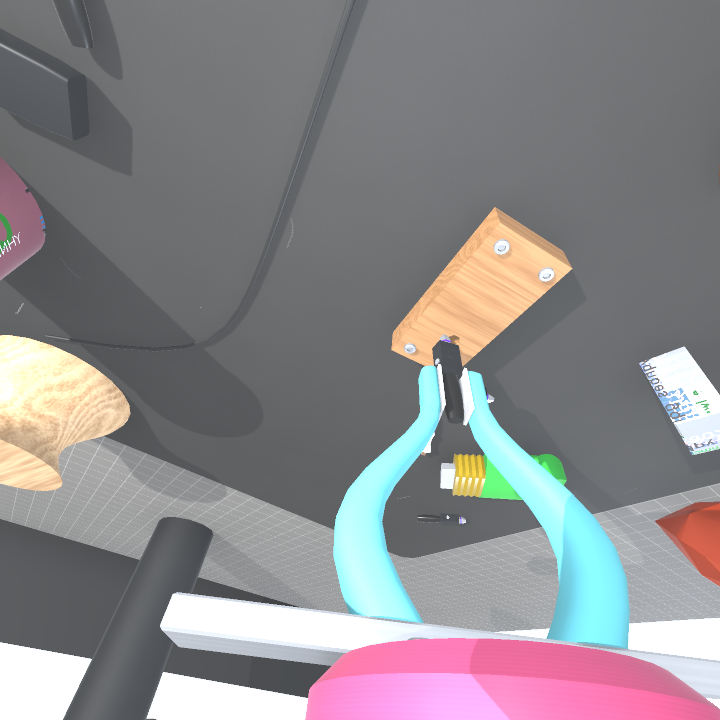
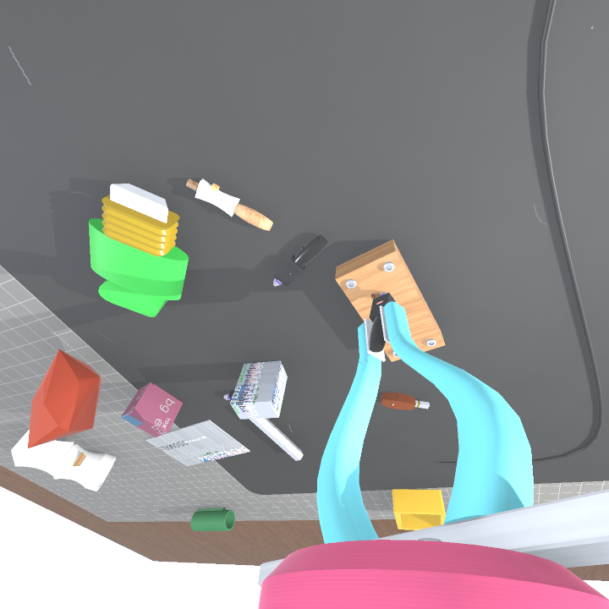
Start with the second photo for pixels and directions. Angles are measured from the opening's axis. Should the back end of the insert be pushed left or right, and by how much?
Right, 9°
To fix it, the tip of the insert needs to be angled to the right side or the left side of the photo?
It needs to be angled to the left side.
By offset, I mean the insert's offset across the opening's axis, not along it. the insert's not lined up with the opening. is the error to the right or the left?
to the right
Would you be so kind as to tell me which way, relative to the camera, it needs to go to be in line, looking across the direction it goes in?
Away from the camera
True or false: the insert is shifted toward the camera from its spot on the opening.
True
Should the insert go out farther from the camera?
Yes
